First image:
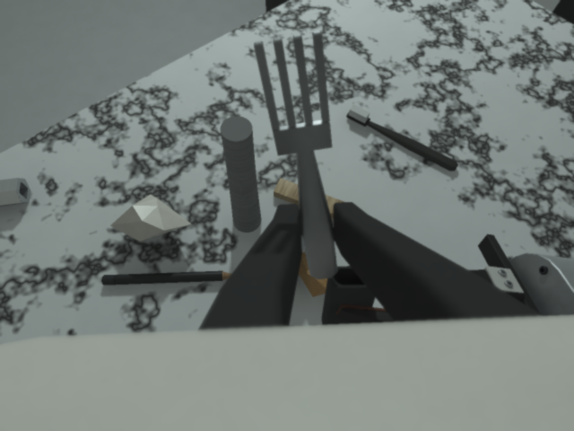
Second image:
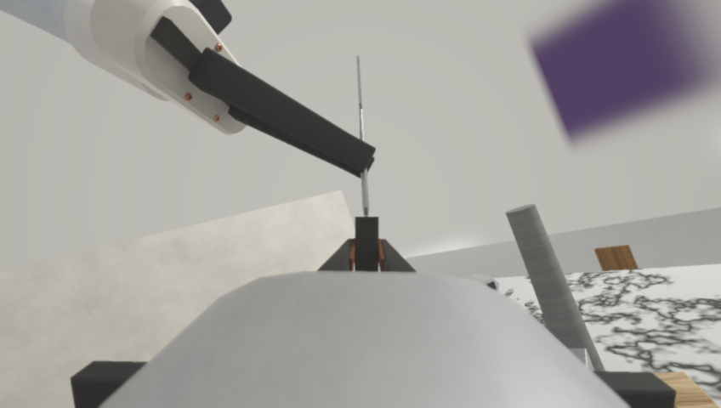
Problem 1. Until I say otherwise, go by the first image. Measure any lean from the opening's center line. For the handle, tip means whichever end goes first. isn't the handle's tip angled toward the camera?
no
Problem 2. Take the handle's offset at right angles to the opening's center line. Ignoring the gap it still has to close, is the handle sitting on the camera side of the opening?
Yes
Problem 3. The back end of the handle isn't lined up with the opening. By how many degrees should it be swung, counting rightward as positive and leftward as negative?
+9°
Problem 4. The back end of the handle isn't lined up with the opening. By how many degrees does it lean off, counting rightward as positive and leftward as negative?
-9°
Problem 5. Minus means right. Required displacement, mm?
-13.5 mm
